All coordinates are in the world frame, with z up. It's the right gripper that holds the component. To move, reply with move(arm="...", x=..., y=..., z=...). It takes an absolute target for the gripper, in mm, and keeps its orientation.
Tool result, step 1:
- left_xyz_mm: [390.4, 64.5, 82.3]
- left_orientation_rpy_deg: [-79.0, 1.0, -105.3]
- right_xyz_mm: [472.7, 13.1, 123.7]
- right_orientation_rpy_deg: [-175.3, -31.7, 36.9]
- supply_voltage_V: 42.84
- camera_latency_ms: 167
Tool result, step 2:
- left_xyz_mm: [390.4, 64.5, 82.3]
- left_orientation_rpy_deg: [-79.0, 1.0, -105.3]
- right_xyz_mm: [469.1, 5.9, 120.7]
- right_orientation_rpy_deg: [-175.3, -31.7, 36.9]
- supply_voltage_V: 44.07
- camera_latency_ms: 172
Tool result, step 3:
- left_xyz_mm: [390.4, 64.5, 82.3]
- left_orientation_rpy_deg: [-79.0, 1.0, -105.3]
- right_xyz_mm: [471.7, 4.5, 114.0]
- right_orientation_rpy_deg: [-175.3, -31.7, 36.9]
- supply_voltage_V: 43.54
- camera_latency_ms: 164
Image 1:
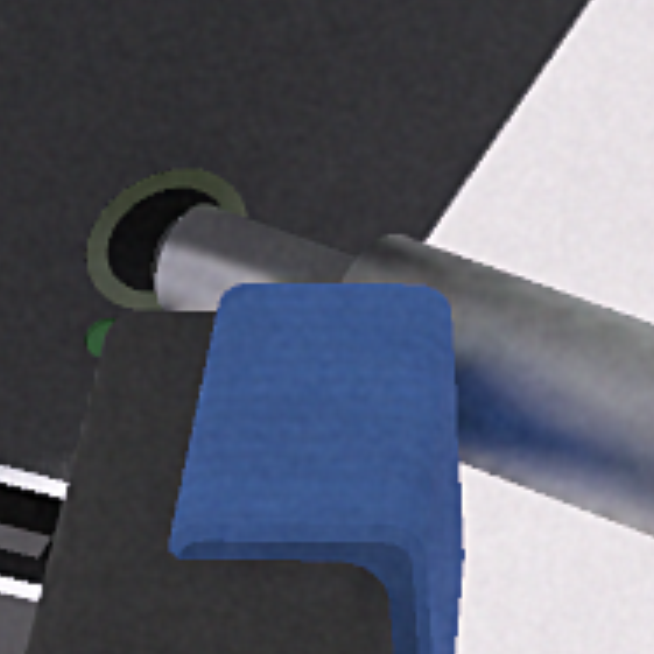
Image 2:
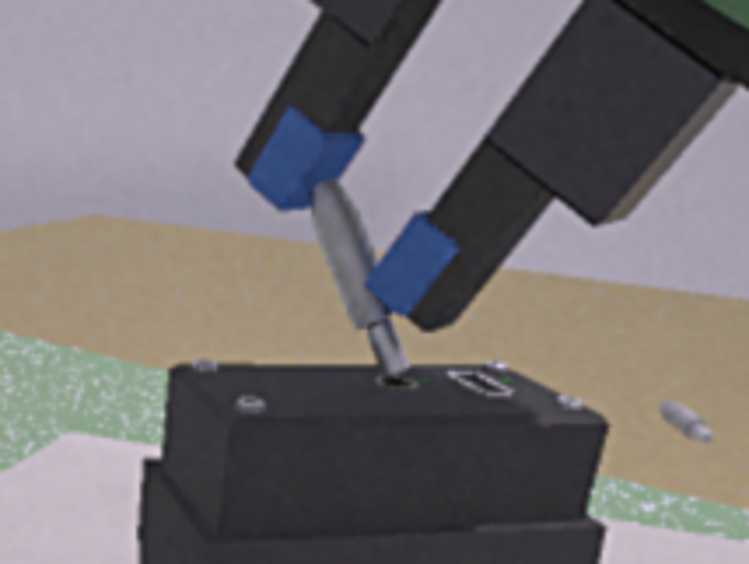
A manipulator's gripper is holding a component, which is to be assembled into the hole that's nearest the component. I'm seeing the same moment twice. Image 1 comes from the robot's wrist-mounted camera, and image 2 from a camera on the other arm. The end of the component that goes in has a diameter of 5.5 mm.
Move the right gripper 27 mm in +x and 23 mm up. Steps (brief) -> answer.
Now at [471.7, 4.5, 114.0]
Move by [27.0, 0.0, 23.0]
x: 471.7 + 27.0 = 498.7
y: 4.5 + 0.0 = 4.5
z: 114.0 + 23.0 = 137.0
Answer: move(arm="right", x=498.7, y=4.5, z=137.0)
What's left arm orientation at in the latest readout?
[-79.0, 1.0, -105.3]
